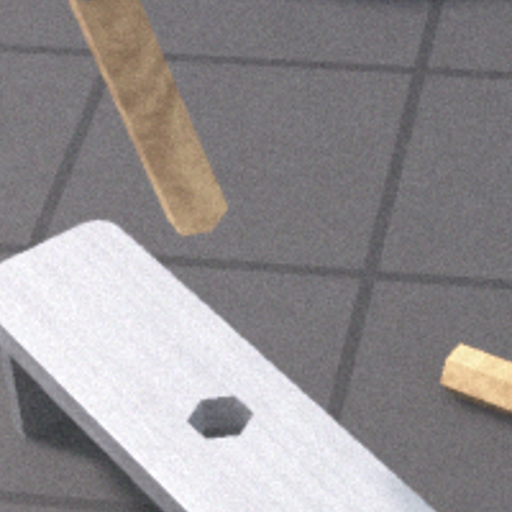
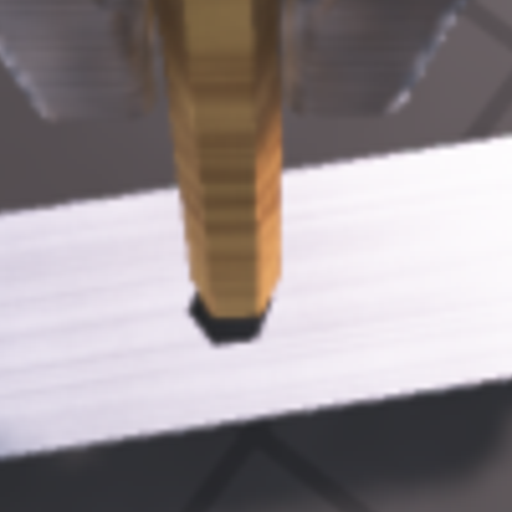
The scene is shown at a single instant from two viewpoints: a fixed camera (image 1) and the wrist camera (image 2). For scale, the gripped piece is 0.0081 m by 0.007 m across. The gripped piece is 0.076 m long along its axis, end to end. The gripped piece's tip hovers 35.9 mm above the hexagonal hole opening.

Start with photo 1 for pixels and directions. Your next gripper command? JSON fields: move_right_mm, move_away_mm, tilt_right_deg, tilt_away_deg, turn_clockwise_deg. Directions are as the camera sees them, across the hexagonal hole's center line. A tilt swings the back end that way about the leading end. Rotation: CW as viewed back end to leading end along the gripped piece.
{"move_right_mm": 0.0, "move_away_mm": 0.1, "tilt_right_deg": 12, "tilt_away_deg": 7, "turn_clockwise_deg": -8}

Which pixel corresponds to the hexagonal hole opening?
(220,417)

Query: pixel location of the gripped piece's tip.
(198,214)

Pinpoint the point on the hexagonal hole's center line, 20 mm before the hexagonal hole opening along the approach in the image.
(208,307)

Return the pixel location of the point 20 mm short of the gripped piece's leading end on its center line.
(151,107)

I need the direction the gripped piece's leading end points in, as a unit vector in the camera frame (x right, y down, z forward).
[0.29, 0.63, 0.72]

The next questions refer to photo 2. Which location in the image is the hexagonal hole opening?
(230,305)

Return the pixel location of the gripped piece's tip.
(235,279)

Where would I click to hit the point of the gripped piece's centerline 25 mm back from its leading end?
(229,174)

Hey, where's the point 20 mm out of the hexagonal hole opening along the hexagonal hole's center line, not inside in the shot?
(233,291)

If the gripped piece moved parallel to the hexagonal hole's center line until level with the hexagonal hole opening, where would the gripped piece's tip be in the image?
(229,305)

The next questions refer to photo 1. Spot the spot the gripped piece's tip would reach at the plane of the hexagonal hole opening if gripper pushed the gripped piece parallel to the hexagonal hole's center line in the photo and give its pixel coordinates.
(220,417)

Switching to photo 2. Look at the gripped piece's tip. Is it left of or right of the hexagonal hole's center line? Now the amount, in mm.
0 mm
